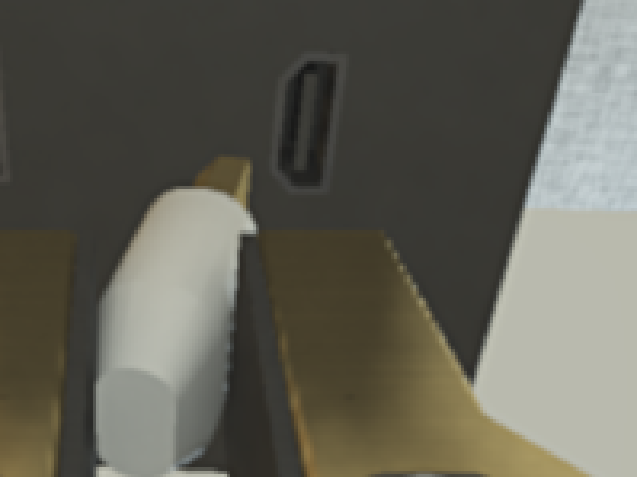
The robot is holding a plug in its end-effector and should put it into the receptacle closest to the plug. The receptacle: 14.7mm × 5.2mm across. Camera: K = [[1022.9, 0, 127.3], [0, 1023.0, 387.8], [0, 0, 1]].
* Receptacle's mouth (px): [305, 126]
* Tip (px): [221, 223]
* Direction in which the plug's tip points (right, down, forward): [0.28, -0.61, 0.74]
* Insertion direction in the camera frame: [0.07, -0.64, 0.76]
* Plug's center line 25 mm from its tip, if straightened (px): [221, 394]
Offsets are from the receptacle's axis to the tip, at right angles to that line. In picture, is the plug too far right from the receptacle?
No
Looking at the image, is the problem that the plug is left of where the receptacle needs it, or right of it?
It's left of it.
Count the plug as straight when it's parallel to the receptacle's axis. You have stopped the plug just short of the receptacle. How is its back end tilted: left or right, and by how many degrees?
Left, 12°
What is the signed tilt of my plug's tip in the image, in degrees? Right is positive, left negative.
12°
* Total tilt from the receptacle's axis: 12 degrees
